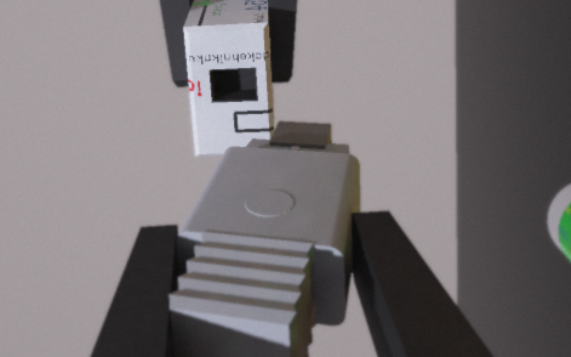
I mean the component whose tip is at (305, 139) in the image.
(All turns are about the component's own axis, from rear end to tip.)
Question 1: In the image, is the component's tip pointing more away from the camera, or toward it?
away
